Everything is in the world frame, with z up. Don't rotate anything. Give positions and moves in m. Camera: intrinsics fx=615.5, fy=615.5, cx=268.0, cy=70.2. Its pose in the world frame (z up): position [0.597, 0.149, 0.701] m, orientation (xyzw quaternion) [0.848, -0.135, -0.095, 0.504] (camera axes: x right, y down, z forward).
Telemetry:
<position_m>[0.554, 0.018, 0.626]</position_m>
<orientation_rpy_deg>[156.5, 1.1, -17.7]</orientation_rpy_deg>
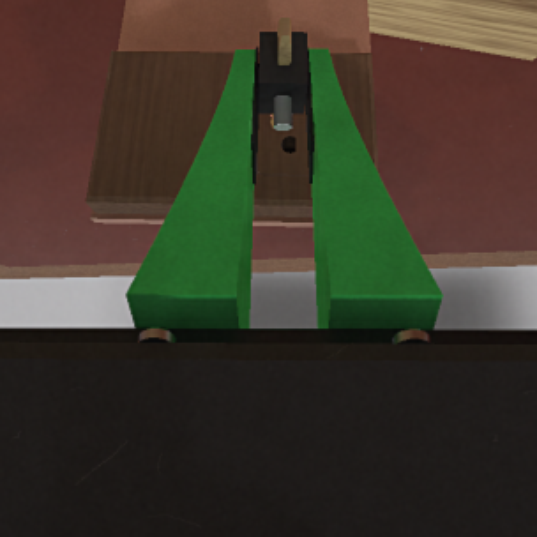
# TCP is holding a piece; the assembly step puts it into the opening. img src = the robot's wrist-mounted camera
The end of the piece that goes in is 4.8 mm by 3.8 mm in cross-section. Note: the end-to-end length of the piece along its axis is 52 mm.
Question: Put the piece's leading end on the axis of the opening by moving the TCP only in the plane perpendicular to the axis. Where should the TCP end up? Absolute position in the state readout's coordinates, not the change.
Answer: [0.557, 0.017, 0.629]
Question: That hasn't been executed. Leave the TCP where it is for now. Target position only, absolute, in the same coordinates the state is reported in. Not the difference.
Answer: [0.554, 0.018, 0.626]
